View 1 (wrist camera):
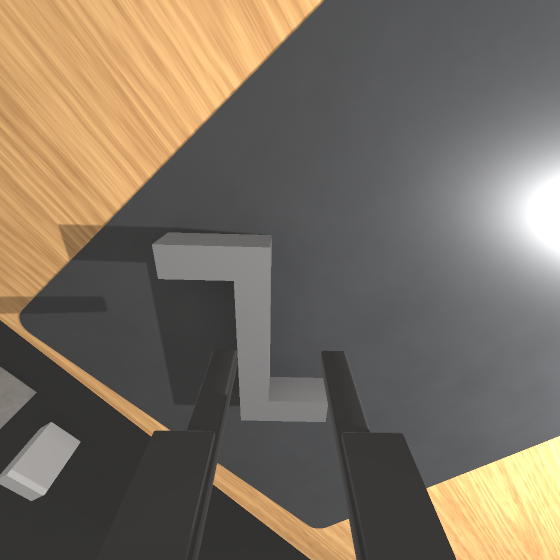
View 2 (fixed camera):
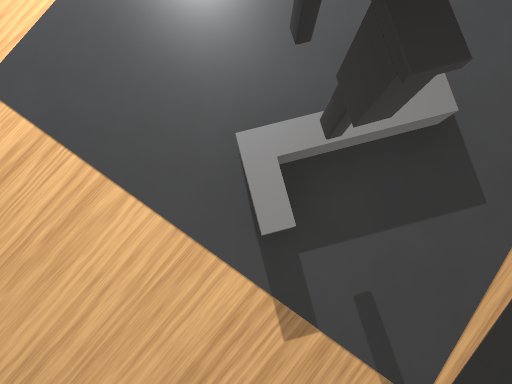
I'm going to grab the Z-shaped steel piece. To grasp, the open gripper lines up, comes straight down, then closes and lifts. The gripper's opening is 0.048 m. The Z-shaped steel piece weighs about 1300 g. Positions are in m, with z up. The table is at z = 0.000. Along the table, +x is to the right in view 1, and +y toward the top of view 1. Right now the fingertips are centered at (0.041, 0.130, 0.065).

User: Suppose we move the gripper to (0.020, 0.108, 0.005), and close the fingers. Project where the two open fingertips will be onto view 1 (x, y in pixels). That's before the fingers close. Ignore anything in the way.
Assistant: (223, 328) and (283, 328)

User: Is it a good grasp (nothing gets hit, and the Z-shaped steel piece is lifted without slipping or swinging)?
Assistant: Yes

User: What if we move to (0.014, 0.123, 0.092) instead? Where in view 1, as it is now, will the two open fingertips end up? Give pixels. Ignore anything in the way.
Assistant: (176, 404) and (272, 405)

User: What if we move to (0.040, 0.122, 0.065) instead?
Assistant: (235, 367) and (316, 368)

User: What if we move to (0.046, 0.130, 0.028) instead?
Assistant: (252, 320) and (320, 321)

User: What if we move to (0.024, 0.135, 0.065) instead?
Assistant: (207, 350) and (291, 351)
